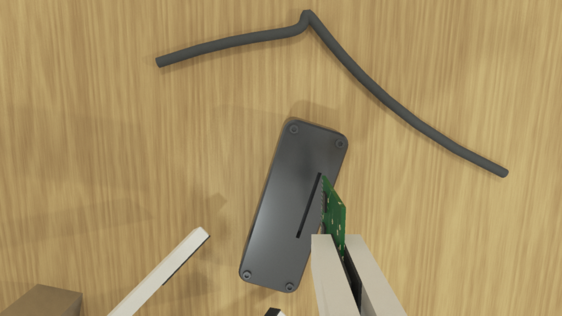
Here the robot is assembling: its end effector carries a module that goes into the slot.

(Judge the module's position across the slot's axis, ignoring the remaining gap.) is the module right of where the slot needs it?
yes

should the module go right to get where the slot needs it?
no

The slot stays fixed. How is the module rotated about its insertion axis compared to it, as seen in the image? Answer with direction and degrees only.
counterclockwise 18 degrees

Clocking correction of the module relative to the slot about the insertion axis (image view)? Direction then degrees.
CW 18 deg

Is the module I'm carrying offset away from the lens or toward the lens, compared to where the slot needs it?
It's offset toward the lens.

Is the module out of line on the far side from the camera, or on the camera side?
On the camera side, 4.8 mm.

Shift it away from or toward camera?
Away
